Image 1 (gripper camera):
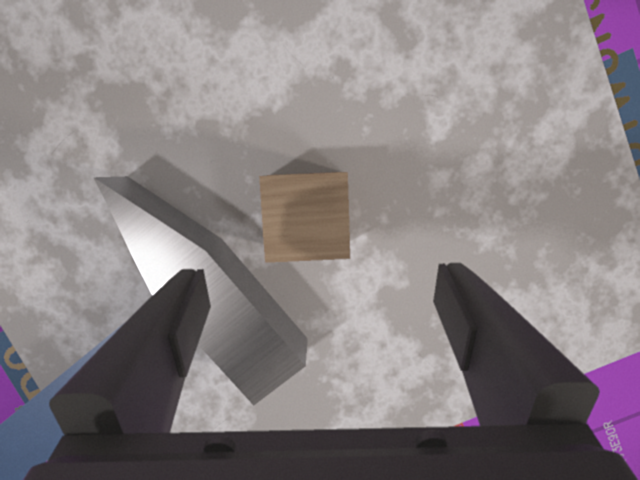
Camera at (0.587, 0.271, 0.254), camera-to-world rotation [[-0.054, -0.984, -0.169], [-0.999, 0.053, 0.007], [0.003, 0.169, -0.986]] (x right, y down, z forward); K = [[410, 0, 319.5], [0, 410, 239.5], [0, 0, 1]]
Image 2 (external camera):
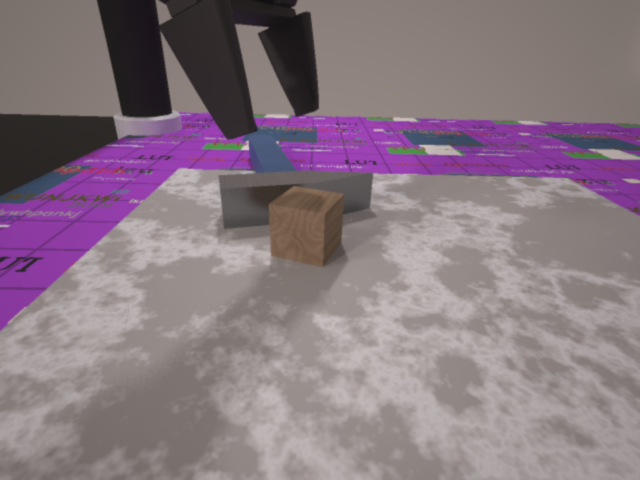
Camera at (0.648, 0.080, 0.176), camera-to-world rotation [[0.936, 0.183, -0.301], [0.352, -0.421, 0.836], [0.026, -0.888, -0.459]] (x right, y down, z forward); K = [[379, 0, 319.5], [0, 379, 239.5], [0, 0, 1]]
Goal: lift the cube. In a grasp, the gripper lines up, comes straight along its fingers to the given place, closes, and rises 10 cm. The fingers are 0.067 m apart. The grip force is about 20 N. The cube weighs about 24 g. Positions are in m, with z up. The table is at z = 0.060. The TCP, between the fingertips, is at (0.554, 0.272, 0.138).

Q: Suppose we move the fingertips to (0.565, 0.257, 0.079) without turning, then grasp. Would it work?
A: No.

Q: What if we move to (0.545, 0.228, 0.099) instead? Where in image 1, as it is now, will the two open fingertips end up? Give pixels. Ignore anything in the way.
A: (349, 273) and (520, 269)

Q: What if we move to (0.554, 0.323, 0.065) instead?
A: (140, 249) and (282, 246)
